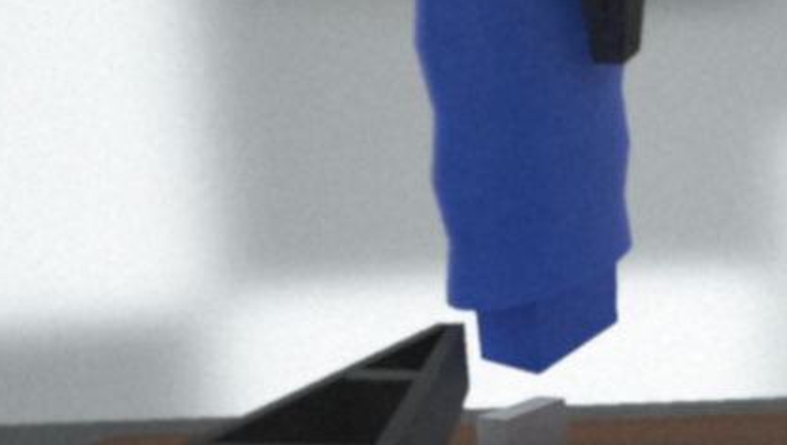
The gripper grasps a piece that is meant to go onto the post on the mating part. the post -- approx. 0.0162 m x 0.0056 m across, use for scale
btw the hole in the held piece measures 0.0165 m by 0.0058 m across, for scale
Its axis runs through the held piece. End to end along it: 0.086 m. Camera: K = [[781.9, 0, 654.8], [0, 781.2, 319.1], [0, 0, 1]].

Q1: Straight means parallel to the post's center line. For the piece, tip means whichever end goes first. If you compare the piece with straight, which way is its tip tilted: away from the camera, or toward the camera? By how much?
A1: Away from the camera, 17 degrees
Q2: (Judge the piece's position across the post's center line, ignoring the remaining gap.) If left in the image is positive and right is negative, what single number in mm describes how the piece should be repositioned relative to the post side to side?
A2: +5.1 mm
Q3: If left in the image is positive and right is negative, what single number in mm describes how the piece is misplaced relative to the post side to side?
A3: -5.1 mm
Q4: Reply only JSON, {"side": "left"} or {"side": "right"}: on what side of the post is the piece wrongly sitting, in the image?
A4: {"side": "right"}
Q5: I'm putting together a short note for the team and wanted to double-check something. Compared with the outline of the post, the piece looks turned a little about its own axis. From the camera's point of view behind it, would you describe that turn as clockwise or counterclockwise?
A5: Clockwise
